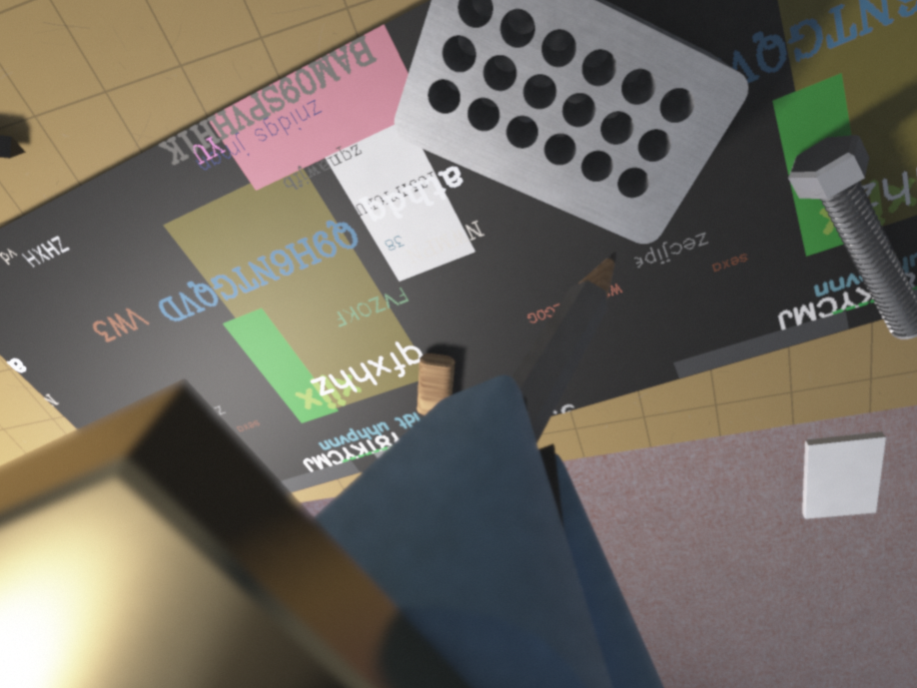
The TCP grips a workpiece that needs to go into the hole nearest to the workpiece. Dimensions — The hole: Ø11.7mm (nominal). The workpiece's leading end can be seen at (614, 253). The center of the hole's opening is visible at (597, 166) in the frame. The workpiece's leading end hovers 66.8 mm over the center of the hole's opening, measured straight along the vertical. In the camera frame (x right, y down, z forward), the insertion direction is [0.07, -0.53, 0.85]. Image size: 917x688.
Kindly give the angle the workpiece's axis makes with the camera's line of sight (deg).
30°

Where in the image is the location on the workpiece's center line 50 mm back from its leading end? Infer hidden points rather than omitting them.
(554, 357)

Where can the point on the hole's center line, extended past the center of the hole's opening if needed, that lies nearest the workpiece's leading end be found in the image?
(611, 241)

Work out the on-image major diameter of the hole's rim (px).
33 px

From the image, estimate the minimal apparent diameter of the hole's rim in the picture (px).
31 px

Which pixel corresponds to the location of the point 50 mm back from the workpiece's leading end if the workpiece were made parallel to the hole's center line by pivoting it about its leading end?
(635, 358)

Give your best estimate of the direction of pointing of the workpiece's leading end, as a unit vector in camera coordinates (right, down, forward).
[0.40, -0.53, 0.75]

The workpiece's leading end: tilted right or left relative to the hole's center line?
Right

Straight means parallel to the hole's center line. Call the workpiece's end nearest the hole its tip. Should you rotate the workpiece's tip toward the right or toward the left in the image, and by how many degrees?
Toward the left, 19°

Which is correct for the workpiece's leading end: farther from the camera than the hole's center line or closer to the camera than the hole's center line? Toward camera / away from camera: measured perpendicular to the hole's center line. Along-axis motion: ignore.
Farther

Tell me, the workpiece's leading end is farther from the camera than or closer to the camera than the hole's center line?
Farther

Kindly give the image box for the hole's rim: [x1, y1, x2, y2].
[581, 150, 613, 181]

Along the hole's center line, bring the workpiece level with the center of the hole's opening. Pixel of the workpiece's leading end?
(599, 175)
